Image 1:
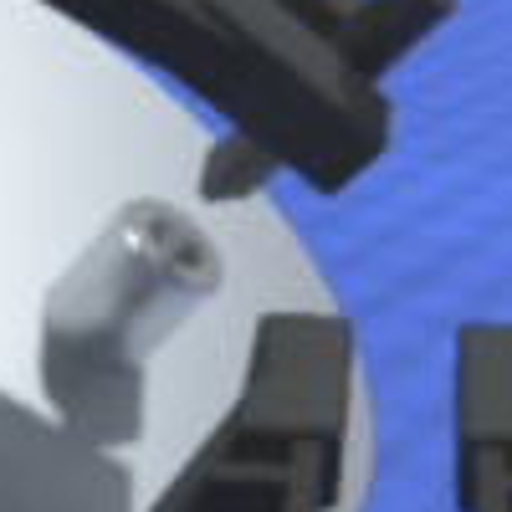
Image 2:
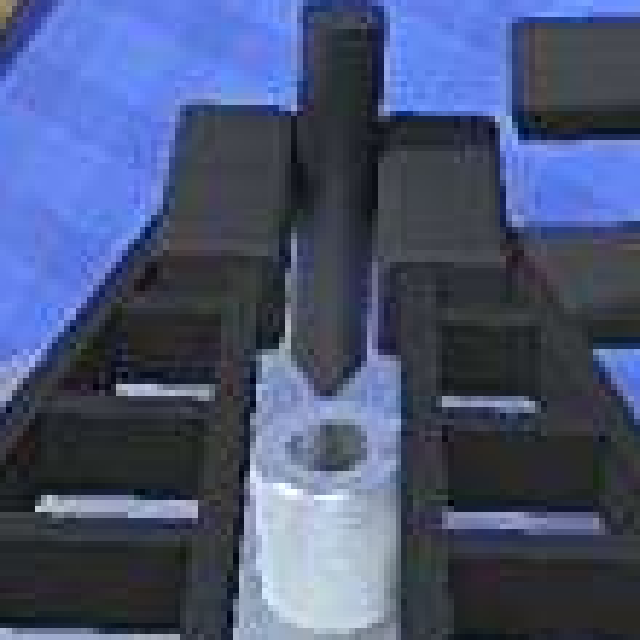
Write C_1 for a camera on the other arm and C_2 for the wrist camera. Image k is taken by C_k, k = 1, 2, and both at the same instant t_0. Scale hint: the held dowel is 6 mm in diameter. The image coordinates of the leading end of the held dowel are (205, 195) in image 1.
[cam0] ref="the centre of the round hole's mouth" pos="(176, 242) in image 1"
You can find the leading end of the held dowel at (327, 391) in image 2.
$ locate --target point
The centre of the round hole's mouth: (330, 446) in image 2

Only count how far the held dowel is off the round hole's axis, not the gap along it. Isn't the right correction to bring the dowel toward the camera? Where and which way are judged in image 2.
No

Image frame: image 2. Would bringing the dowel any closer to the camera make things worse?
Yes

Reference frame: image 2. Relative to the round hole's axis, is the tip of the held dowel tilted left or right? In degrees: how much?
4 degrees left
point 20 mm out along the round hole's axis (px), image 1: (306, 108)
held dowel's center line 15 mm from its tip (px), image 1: (307, 100)
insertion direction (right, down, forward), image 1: [-0.68, 0.60, 0.42]
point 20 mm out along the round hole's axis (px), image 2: (321, 230)
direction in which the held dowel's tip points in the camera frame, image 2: [-0.05, 0.88, 0.47]
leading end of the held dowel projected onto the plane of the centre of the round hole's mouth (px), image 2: (330, 456)
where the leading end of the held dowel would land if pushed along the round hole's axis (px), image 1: (166, 235)

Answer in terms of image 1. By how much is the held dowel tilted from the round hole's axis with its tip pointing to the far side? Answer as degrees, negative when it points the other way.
3
